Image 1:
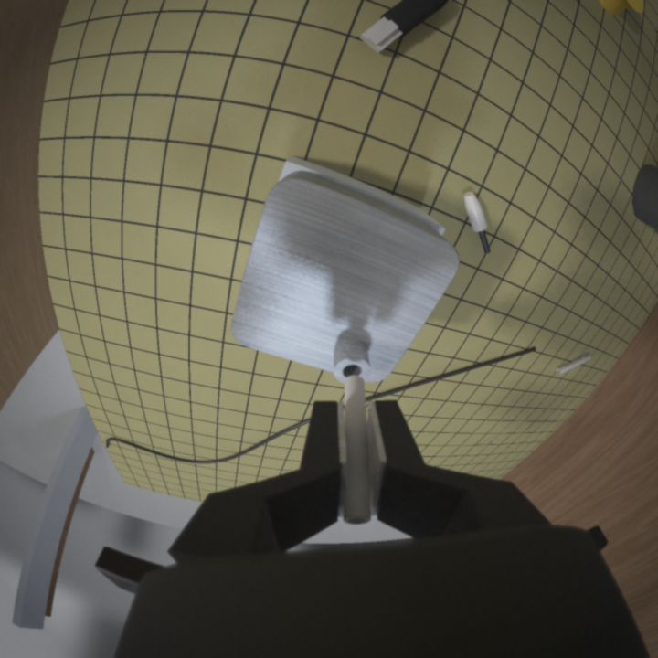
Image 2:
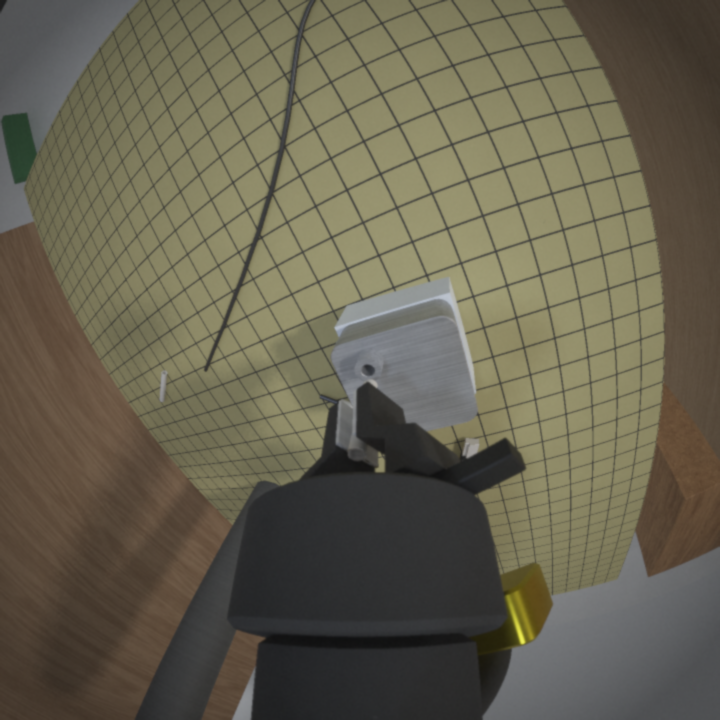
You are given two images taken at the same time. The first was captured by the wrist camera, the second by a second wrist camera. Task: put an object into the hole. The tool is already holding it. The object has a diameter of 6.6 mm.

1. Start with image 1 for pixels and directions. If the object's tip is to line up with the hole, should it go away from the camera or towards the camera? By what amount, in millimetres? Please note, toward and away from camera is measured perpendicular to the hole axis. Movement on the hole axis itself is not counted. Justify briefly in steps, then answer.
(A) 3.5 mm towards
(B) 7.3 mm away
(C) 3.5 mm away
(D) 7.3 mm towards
Image 1: leading end at (354, 382), hole at (352, 371)
Image 2: leading end at (370, 385), hole at (367, 370)
Let g be the gap along the axis, d the offset away from image 1's camera, and s the offset to the right in image 1
s ≈ 0.4 mm
In image 1 it looks 3.5 mm out along the axis: 0.68 g + 0.73 d = 3.5
In image 2 it looks 6.3 mm out along the axis: 0.52 g - 0.4 d + 0.76 s = 6.3
Solving: g = 8.9 mm, d = -3.5 mm
Answer: C
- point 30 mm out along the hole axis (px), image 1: (358, 441)
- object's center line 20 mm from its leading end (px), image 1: (355, 431)
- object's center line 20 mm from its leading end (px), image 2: (365, 410)
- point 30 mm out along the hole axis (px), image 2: (357, 407)
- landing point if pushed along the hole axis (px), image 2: (372, 375)
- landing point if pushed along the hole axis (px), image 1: (352, 364)
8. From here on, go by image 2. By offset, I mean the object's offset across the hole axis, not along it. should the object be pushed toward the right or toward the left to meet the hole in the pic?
toward the left
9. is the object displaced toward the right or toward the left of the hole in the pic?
toward the right
